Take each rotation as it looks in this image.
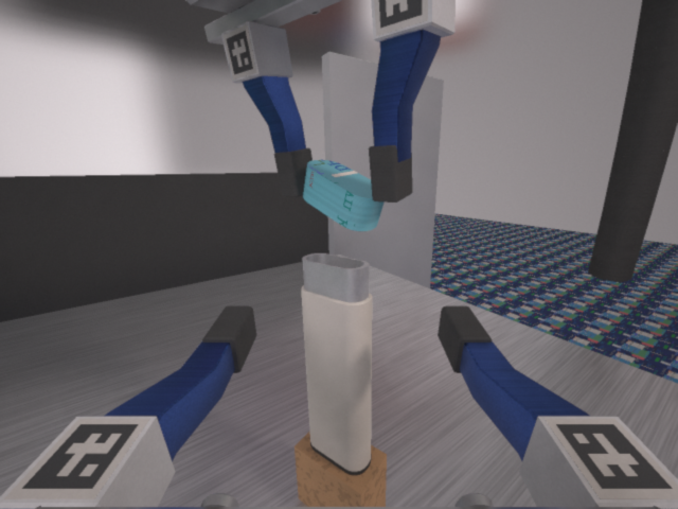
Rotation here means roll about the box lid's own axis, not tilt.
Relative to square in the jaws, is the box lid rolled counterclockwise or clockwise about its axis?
Clockwise

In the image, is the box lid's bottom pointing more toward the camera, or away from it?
Away
